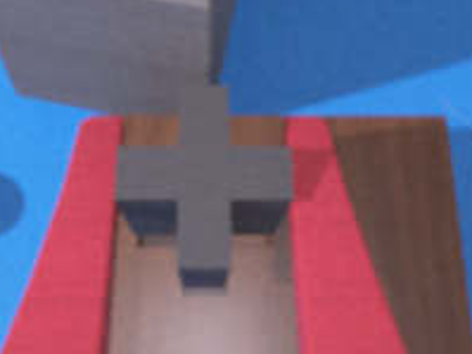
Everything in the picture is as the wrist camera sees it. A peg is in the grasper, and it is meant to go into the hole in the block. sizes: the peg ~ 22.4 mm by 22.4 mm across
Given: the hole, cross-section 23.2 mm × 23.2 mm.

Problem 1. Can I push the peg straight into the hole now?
Yes. It's lined up and straight, so guide it straight in.

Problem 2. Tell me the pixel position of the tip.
[203, 213]

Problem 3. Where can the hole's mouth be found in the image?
[204, 223]

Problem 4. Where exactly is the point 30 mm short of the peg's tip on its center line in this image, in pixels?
[203, 179]

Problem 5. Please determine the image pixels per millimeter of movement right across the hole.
5.8

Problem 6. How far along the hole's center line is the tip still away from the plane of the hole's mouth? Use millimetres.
Hard to tell when looking along the axis: about 0 to 16 mm. A side view would settle it.

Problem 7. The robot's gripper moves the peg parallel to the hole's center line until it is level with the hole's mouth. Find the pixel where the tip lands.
[203, 224]

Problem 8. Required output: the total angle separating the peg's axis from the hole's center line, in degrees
0°
